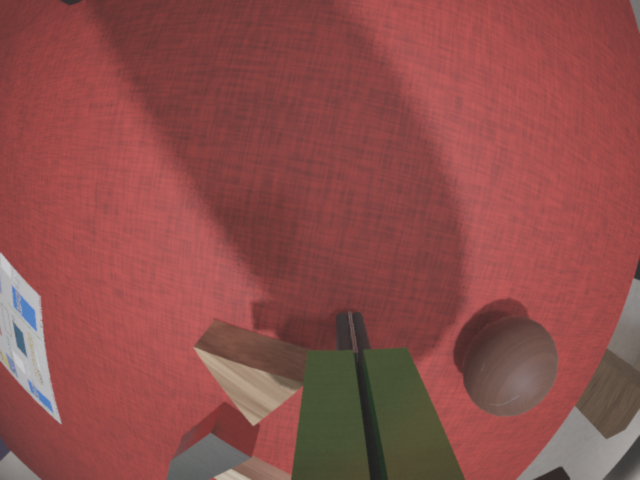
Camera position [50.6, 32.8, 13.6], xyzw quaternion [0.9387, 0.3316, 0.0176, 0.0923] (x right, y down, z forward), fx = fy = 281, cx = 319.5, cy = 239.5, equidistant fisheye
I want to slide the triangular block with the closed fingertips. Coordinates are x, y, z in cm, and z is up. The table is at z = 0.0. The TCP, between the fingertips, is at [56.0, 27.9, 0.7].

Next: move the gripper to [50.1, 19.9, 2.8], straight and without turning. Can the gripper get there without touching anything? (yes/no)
no

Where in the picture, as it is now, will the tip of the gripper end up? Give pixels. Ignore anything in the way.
[171, 378]

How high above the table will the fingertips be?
2.8 cm
